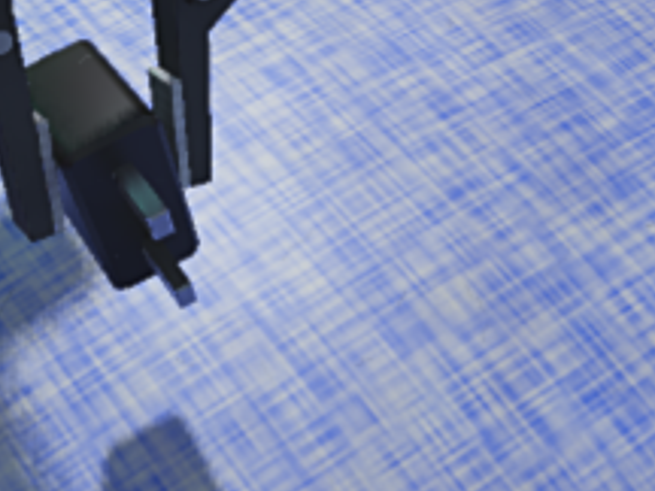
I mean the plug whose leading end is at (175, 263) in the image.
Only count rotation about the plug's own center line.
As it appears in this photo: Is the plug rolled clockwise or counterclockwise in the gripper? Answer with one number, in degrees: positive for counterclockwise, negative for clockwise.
15
